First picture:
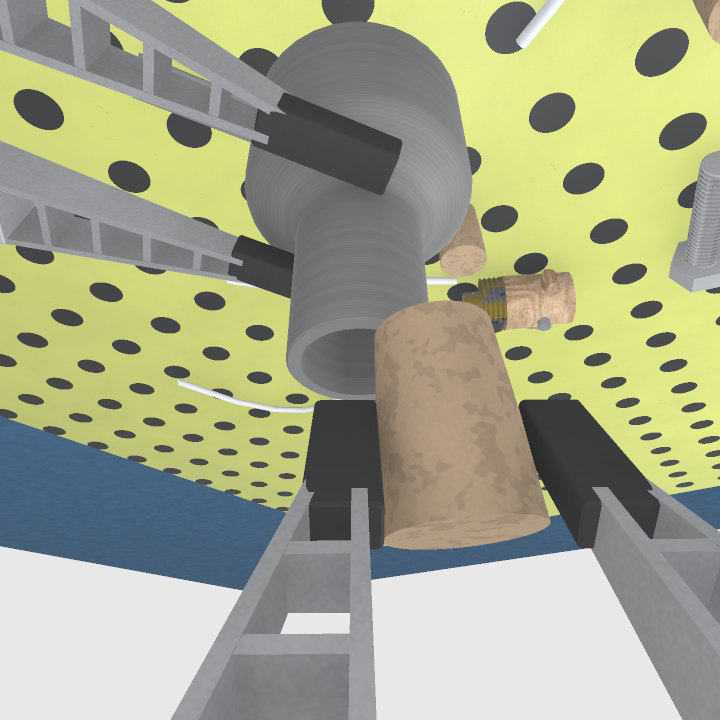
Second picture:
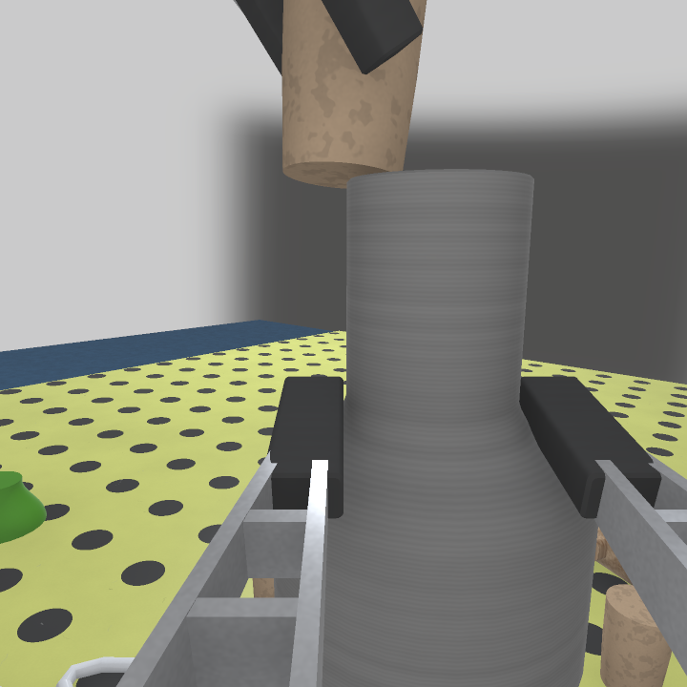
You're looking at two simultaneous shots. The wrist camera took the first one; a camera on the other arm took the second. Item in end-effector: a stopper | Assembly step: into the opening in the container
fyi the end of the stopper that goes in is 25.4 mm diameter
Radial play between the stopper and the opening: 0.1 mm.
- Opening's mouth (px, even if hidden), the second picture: (437, 180)
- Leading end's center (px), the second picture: (342, 176)
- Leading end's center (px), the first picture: (432, 333)

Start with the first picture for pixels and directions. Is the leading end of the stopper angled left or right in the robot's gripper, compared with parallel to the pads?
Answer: Left
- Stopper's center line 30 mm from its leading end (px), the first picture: (457, 485)

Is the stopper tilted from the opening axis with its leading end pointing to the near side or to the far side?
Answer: Near side

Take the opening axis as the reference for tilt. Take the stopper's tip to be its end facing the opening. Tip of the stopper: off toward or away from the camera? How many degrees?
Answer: Toward, 6°

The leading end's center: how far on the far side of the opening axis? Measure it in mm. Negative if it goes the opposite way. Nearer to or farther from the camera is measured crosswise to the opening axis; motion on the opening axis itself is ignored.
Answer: -11.9

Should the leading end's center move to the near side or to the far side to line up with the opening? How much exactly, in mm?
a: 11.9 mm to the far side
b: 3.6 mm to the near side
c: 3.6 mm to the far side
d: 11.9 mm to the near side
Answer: a
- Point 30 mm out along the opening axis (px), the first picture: (361, 499)
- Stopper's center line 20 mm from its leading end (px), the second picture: (350, 68)
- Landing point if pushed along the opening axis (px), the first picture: (431, 327)
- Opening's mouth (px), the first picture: (360, 364)
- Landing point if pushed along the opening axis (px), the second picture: (342, 185)
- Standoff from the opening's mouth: 1.6 mm

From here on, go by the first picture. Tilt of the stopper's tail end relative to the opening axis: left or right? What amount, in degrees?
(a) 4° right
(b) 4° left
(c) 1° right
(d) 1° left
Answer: a

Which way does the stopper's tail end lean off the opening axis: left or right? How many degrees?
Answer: Right, 4°
